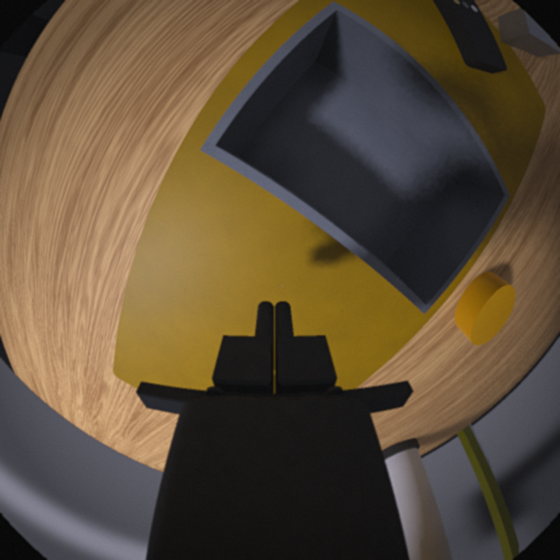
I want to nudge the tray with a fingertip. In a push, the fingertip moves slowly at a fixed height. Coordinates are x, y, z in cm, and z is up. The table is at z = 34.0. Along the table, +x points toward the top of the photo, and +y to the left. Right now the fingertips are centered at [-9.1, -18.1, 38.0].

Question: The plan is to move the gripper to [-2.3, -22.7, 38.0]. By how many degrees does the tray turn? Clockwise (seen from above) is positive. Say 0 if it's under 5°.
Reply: 0

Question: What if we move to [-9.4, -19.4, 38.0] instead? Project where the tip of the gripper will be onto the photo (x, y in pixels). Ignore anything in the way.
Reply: [299, 314]

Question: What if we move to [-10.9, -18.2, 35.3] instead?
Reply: [275, 309]
